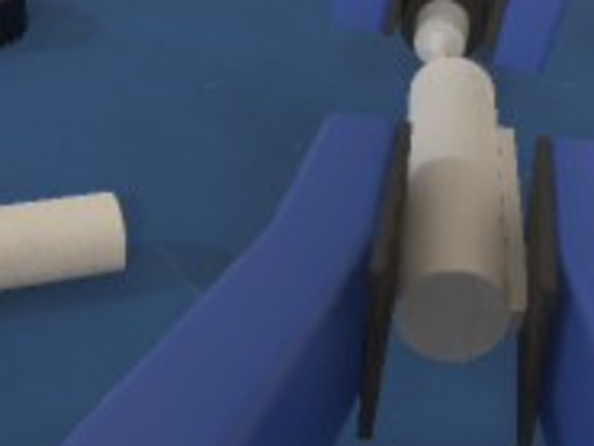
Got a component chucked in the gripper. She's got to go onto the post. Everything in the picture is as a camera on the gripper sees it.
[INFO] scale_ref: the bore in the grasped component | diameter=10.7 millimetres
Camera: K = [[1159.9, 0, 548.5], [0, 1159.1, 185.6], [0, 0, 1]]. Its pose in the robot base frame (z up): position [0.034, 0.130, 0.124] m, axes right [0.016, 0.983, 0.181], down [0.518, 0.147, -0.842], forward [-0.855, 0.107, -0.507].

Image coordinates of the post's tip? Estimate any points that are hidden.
[437, 58]
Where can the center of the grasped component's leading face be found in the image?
[452, 94]
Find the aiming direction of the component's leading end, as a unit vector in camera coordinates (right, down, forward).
[-0.07, -0.52, 0.85]
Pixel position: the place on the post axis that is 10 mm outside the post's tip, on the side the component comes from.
[433, 84]
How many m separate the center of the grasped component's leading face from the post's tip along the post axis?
0.012 m
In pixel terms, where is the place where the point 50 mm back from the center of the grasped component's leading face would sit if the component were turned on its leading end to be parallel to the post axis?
[429, 276]
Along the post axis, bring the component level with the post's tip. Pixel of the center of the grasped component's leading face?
[456, 62]
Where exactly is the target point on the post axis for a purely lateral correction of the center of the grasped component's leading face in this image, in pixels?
[432, 90]
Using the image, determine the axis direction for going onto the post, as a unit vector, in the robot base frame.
[-1.00, 0.00, -0.01]
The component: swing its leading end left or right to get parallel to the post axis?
right
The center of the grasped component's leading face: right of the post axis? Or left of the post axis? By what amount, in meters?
right, 0.003 m
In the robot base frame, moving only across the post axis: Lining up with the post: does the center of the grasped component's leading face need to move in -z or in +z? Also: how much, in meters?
0.000 m
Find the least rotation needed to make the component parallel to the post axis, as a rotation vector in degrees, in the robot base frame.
[0, 0, -3]
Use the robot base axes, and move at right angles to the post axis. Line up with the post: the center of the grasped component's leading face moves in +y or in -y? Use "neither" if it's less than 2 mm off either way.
-y
